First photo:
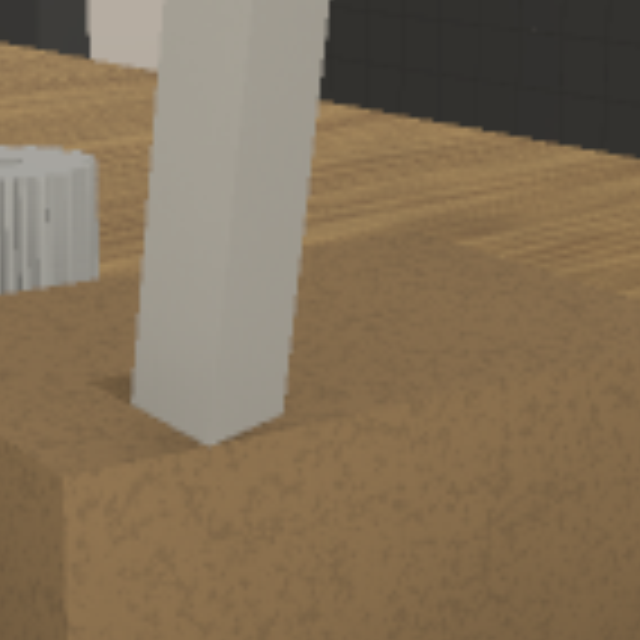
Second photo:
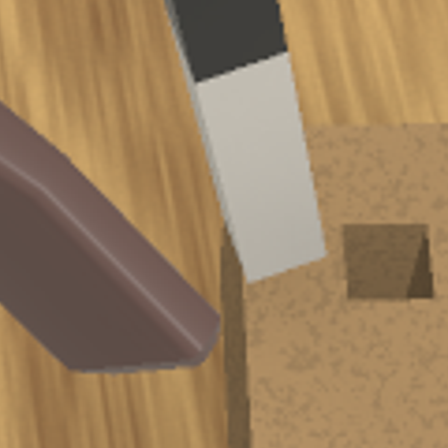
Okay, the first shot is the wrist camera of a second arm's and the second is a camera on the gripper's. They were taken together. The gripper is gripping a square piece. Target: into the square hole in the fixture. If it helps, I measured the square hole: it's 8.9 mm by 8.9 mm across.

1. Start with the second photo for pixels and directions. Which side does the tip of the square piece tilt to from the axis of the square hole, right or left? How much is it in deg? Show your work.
Tip at [274, 236]
30 mm back along its center line: [236, 74]
If it were straight, that would be at [299, 71]
The difference has a component of 60.7 px left
At about 11.16 px/mm, that's 60.7 / 11.16 = 5.4 mm
Its back end leans asin(5.4 / 30) = 10° that way, so its tip points right
Answer: 10° right

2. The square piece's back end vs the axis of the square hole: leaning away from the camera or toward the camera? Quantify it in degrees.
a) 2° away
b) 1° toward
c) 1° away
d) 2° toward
d

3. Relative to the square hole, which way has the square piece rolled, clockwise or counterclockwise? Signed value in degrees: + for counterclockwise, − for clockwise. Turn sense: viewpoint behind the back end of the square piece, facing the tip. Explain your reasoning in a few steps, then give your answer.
Across its tip, its midline runs from [235, 249] to [313, 222]
Matched to the square hole, that would run from [233, 240] to [315, 231]
So it's rolled about 15° counterclockwise
Answer: 15
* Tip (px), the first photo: [207, 409]
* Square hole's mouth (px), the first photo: [158, 386]
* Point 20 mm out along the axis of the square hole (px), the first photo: [155, 152]
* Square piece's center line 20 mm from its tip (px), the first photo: [230, 170]
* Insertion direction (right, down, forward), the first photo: [0.01, 0.98, 0.21]
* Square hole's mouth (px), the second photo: [387, 261]
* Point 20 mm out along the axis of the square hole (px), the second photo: [414, 159]
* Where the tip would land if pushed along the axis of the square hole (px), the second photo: [273, 243]
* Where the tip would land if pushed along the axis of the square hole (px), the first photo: [207, 429]

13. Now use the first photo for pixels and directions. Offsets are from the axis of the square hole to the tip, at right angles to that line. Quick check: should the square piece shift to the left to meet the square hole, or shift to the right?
It should shift to the left.

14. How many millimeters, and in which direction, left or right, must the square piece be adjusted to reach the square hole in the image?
4.0 mm, left
